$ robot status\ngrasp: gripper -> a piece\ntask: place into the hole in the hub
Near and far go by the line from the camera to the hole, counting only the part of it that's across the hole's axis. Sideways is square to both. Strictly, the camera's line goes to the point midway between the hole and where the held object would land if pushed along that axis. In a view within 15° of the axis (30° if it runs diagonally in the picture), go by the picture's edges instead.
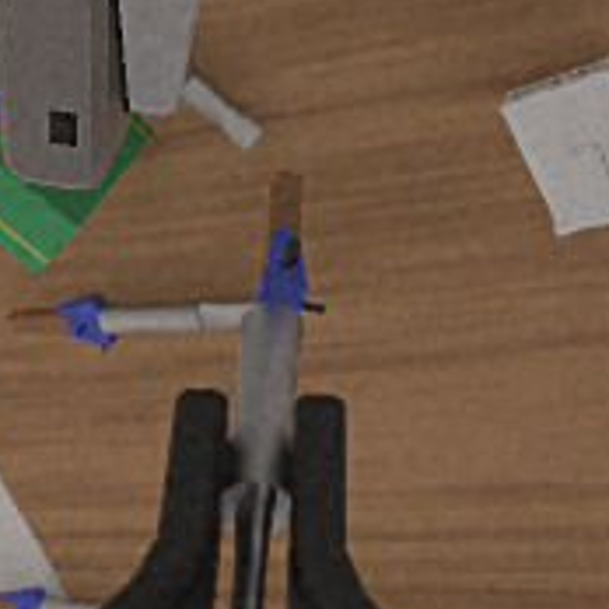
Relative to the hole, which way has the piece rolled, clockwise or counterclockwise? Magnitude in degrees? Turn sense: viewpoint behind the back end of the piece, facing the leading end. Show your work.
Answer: Across its leading end, its midline runs from [272, 183] to [297, 189]
Matched to the hole, that would run from [272, 185] to [297, 187]
So it's rolled about 10° clockwise
=> clockwise, 10 degrees

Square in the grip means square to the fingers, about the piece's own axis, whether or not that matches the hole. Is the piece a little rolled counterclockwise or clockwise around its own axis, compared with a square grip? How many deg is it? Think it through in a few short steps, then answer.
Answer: Across its leading end, its midline runs from [272, 183] to [297, 189]
Square in the fingers, that would run from [272, 185] to [297, 187]
So it's rolled about 13° clockwise
=> clockwise, 13 degrees

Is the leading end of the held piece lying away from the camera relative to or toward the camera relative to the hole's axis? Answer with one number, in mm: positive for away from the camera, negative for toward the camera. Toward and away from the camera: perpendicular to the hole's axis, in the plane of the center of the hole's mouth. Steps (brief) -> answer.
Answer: Leading end at [284, 186], hole at [62, 128]
Gap along the axis ≈ 10.9 mm
Pushed straight in, it lands at [297, 136]
Its miss has a component of 79.5 px toward the camera
Scale that way ≈ 6.86 px/mm
Offset = 79.5 / 6.86 = 11.6 mm
=> -11.6

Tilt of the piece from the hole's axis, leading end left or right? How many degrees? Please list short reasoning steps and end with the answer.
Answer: Leading end at [284, 186]
50 mm back along its center line: [255, 509]
If it were straight, that would be at [204, 498]
The difference has a component of 51.6 px right
At about 11.19 px/mm, that's 51.6 / 11.19 = 4.6 mm
Its back end leans asin(4.6 / 50) = 5° that way, so its leading end points left
=> left, 5 degrees

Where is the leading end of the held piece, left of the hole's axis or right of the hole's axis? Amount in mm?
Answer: right, 27.0 mm

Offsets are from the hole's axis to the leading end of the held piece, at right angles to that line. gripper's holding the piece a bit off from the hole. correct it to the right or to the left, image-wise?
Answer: to the left

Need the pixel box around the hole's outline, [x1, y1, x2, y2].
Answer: [48, 109, 77, 147]

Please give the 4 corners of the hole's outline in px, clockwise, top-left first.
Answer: [48, 109], [76, 113], [77, 147], [49, 143]

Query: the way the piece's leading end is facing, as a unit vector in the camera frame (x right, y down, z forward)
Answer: [0.06, -0.67, 0.74]

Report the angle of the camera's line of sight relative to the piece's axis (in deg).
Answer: 35 degrees

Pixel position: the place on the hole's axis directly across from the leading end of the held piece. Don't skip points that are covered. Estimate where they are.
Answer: [38, 176]

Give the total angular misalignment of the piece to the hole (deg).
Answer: 5 degrees
